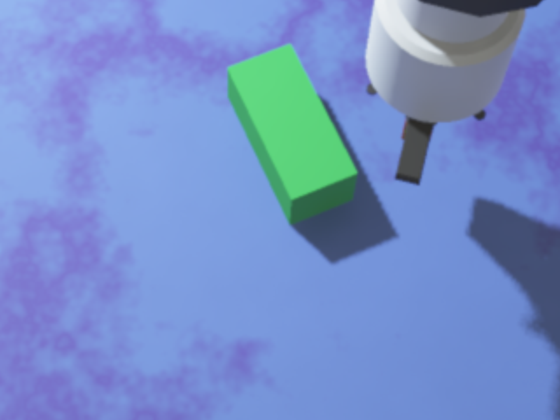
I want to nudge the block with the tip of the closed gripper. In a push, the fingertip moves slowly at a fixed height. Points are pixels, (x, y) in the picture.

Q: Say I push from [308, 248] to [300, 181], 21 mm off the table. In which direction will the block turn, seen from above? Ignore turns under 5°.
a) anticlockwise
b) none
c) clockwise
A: b
